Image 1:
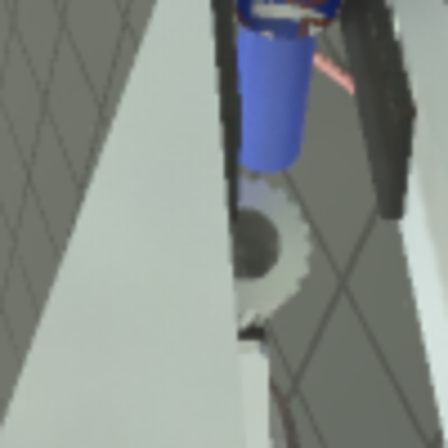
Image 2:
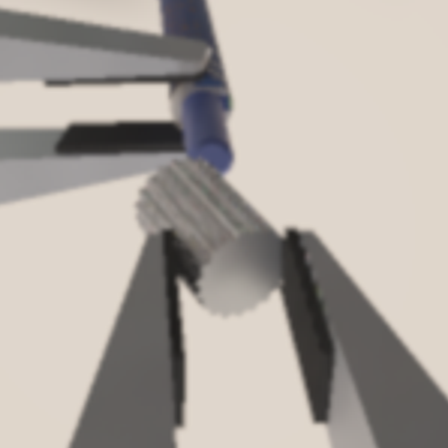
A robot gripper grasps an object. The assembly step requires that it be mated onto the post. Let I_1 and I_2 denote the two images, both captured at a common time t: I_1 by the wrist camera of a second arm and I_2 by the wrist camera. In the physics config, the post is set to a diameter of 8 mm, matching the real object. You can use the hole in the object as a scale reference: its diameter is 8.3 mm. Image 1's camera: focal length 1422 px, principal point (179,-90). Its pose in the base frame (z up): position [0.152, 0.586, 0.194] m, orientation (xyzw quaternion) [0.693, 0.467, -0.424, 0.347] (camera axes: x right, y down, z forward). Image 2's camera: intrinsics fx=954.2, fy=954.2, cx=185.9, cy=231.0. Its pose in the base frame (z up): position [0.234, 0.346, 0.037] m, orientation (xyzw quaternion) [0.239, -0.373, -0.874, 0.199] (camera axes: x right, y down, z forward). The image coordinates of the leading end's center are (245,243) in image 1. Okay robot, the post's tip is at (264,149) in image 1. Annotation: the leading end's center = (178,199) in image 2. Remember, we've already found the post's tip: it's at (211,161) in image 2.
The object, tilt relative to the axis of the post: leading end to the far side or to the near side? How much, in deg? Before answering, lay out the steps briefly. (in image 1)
Leading end at (245,243)
10 mm back along its center line: (228,262)
If it were straight, that would be at (239,294)
The difference has a component of 26.1 px to the far side
At about 7.2 px/mm, that's 26.1 / 7.2 = 3.6 mm
Its tail end leans asin(3.6 / 10) = 21° that way, so its leading end points to the near side
Final answer: Near side, 21°
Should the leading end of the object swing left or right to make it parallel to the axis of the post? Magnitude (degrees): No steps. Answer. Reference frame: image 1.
Left, 10°
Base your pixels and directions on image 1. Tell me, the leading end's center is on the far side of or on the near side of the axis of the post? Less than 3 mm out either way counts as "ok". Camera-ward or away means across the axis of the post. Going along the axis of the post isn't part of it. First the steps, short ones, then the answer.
Image 1: leading end at (245,243), post at (264,149)
Image 2: leading end at (178,199), post at (211,161)
Let g be the gap along the axis, d the offset away from image 1's camera, and s the offset to the right in image 1
s ≈ -0.9 mm
In image 1 it looks 10.6 mm out along the axis: 0.64 g - 0.77 d = 10.6
In image 2 it looks -6.4 mm across the axis (right is positive): 1.0 d - 0.06 s = -6.4
Solving: g = 8.8 mm, d = -6.5 mm
Final answer: Near side
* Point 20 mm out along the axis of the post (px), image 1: (252,255)
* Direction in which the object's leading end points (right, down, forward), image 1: [0.16, -0.43, -0.89]
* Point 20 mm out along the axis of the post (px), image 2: (222,218)
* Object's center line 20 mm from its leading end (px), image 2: (237,267)
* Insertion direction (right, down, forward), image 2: [-0.06, -0.50, 0.86]
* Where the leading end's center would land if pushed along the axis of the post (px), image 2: (175,174)
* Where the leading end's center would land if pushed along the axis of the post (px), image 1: (250,195)
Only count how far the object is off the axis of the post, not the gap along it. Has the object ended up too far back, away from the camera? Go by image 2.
Yes
